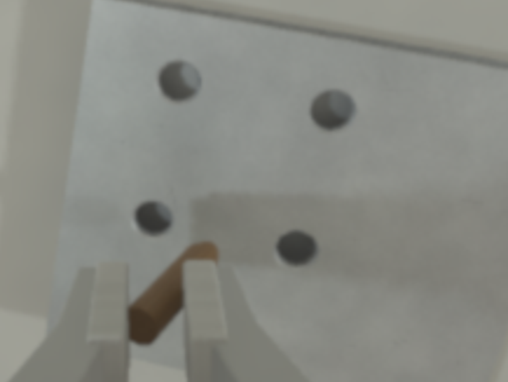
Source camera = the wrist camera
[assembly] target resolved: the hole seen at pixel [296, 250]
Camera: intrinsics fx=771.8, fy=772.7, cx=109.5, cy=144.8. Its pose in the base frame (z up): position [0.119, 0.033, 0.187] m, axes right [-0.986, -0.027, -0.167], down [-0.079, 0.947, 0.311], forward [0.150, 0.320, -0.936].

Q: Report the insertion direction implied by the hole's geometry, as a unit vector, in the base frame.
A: [0.00, 0.00, -1.00]
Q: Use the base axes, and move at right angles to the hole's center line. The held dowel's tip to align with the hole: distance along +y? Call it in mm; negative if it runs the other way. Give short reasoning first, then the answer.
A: Move right ≈ 20.0 mm, along [-0.99, -0.10, 0.00]
Move farther from the camera ≈ 7.2 mm, along [-0.10, 0.99, 0.00]
y: 20.0 × -0.1 + 7.2 × 0.99 = 5.1 mm
So: 5.1
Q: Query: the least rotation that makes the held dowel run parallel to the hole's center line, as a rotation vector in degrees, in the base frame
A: [2, -19, 0]
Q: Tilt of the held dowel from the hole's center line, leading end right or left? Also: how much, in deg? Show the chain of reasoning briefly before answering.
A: Leading end at (208, 251)
30 mm back along its center line: (149, 314)
If it were straight, that would be at (201, 321)
The difference has a component of 52.0 px left
At about 5.27 px/mm, that's 52.0 / 5.27 = 9.9 mm
Its back end leans asin(9.9 / 30) = 19° that way, so its leading end points right
So: Right, 19°
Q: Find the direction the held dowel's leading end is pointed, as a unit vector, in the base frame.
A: [-0.33, -0.03, -0.94]
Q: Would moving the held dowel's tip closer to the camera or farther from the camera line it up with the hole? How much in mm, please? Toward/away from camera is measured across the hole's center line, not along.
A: Farther, 7.2 mm
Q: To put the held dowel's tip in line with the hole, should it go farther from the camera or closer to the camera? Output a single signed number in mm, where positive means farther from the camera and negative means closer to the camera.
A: 7.2
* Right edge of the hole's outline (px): (316, 250)
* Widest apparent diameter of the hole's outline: 40 px
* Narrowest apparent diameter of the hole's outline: 35 px
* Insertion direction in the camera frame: [0.17, -0.31, 0.94]
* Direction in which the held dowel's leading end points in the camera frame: [0.48, -0.29, 0.83]
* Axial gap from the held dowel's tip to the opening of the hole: 15.8 mm
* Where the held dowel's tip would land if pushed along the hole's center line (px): (211, 222)
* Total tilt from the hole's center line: 19°
